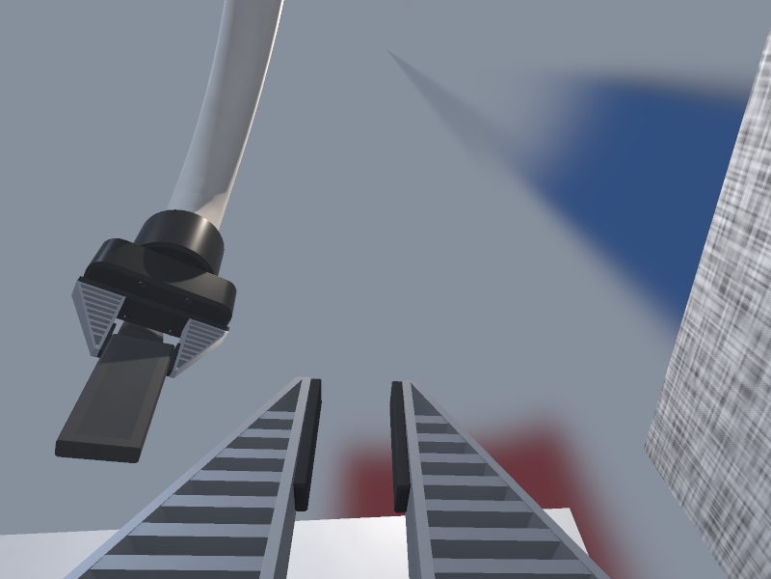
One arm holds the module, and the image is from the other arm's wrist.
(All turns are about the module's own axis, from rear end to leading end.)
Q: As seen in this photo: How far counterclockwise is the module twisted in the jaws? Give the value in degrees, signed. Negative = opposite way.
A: 10

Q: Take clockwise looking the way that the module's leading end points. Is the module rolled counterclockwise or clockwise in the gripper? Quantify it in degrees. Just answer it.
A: clockwise, 10°

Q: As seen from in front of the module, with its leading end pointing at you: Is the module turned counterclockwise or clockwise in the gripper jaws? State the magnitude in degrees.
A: counterclockwise, 10°
